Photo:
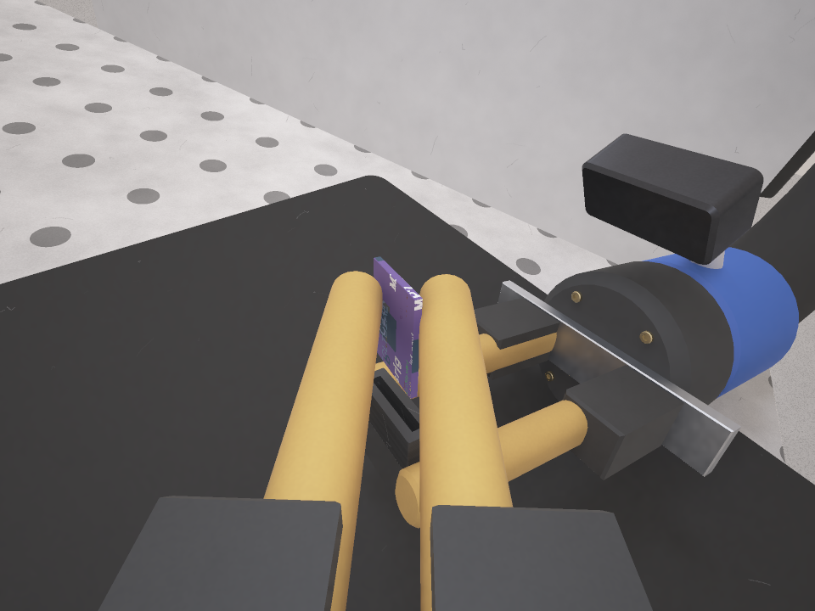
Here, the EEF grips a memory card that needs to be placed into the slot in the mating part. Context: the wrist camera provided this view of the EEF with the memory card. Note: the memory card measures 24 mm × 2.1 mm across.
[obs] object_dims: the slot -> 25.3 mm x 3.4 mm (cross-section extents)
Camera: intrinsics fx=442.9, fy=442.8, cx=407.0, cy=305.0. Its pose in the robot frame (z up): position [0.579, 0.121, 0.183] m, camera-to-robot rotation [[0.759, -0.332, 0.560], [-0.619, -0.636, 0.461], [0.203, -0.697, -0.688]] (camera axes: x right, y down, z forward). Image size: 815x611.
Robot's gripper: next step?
Roll the memory card 4 degrees counterclockwise, as seen from its tail end. Shift the memory card 0.5 mm closer to the camera. Then guide it straight in.
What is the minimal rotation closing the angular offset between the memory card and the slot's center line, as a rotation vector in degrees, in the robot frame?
[0, 0, 0]
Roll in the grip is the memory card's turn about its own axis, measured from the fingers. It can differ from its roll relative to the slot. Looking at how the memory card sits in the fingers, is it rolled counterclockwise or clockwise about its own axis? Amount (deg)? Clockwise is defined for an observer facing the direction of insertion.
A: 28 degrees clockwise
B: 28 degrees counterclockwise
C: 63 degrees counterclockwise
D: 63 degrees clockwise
B
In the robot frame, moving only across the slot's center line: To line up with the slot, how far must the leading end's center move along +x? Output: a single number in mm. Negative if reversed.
-0.1
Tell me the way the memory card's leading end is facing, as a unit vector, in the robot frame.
[0.00, -0.27, -0.96]
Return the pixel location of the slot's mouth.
(395, 401)
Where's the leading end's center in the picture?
(394, 371)
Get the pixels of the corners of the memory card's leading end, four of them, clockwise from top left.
(374, 349), (380, 347), (417, 397), (410, 399)
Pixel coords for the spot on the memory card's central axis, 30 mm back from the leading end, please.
(396, 282)
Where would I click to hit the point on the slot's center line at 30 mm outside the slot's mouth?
(396, 321)
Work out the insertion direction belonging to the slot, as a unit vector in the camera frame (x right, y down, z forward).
[-0.03, 0.84, 0.54]
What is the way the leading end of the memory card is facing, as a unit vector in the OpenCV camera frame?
[-0.03, 0.84, 0.54]
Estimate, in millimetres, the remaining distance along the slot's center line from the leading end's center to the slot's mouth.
11.6 mm
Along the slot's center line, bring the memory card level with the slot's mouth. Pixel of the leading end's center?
(394, 400)
